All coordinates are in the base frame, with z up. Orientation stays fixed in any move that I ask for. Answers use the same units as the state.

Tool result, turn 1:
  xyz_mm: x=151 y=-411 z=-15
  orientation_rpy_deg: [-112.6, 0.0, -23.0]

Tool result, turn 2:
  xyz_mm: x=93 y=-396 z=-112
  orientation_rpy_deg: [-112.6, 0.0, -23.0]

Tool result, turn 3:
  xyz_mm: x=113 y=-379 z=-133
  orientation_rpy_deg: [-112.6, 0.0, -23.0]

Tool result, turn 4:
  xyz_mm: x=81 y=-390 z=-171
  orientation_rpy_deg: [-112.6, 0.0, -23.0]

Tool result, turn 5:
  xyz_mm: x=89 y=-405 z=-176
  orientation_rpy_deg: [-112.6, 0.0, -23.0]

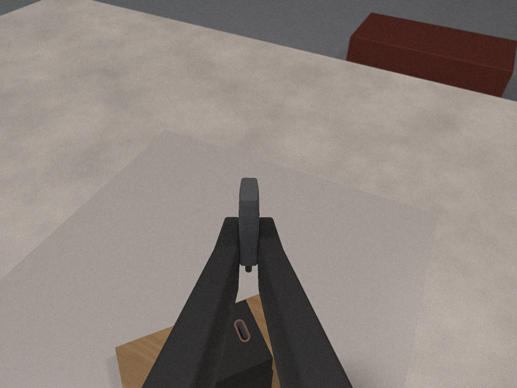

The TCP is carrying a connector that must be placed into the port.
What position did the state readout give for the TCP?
x=89 y=-405 z=-176
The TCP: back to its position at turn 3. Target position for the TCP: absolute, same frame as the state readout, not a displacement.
x=113 y=-379 z=-133
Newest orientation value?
[-112.6, 0.0, -23.0]
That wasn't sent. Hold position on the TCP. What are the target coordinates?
x=89 y=-405 z=-176
